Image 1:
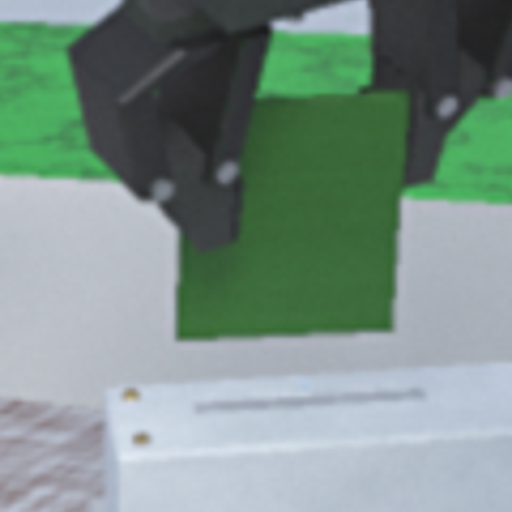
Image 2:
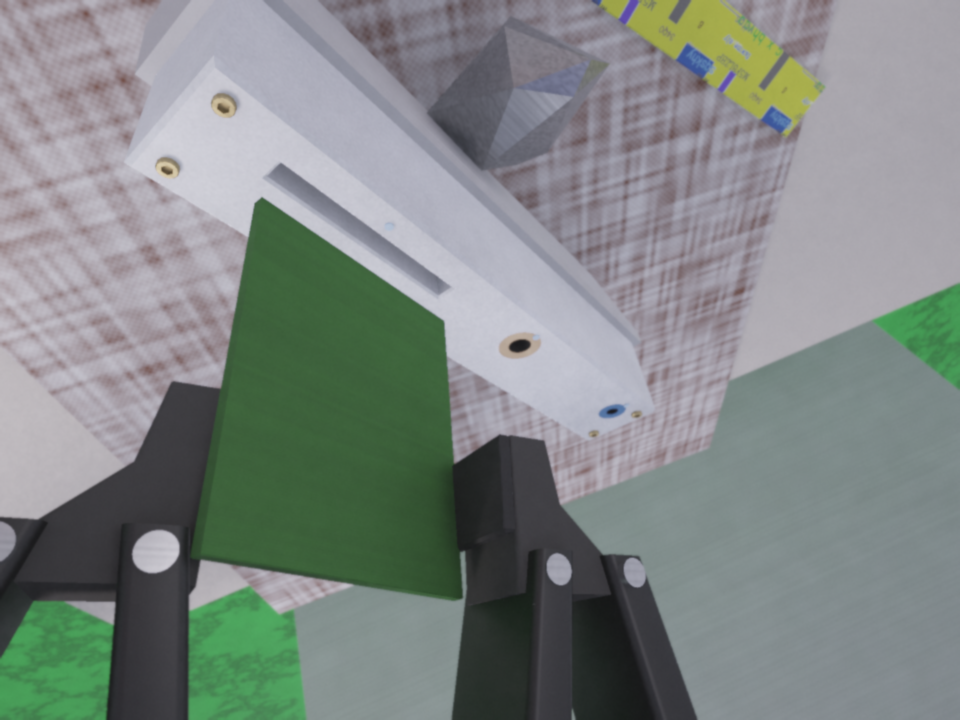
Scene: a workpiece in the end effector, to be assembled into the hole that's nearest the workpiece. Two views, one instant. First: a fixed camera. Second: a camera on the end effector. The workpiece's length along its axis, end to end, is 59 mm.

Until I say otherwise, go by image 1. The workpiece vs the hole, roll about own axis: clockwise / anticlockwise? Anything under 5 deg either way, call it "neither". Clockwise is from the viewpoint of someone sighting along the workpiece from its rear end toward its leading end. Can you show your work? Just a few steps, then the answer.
Across its leading end, its midline runs from (175, 339) to (392, 329)
Matched to the hole, that would run from (175, 341) to (392, 328)
So it's rolled about 1° clockwise
So: neither
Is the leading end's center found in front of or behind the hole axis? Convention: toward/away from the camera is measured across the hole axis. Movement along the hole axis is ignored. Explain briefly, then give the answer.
Image 1: leading end at (284, 334), hole at (309, 398)
Image 2: leading end at (362, 269), hole at (370, 240)
Let g be the gap along the axis, d the offset away from image 1's camera, and s the offset to the right in image 1
s ≈ -5.8 mm
In image 1 it looks 13.6 mm out along the axis: 0.85 g + 0.53 d = 13.6
In image 2 it looks 5.7 mm out along the axis: 0.67 g - 0.43 d + 0.6 s = 5.7
Solving: g = 14.9 mm, d = 1.8 mm
So: Behind
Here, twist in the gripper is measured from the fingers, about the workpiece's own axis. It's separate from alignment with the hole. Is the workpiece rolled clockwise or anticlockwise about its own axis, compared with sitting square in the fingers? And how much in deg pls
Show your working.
Across its leading end, its midline runs from (175, 339) to (392, 329)
Square in the fingers, that would run from (190, 365) to (374, 305)
So it's rolled about 25° clockwise
So: 25 deg clockwise
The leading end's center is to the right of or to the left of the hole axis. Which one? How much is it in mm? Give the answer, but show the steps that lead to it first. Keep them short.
Leading end at (284, 334), hole at (309, 398)
Gap along the axis ≈ 14.8 mm
Pushed straight in, it lands at (283, 393)
Its miss has a component of 26.5 px to the left
Scale that way ≈ 4.57 px/mm
Offset = 26.5 / 4.57 = 5.8 mm
So: 5.8 mm left
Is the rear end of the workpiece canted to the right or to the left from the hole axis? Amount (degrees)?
1 deg right
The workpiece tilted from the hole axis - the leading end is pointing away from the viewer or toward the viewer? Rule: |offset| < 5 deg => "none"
none
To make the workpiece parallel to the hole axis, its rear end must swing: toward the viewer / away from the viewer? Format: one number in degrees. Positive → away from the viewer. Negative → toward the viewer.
3
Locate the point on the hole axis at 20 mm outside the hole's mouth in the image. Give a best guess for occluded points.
(311, 319)
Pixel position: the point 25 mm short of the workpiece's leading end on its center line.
(288, 237)
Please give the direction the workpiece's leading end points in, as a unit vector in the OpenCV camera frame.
[0.00, 0.88, 0.48]
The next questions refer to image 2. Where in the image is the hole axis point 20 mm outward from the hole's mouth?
(373, 308)
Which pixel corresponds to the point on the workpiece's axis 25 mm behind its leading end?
(359, 377)
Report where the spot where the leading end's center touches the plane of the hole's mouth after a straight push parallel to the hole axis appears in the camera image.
(361, 219)
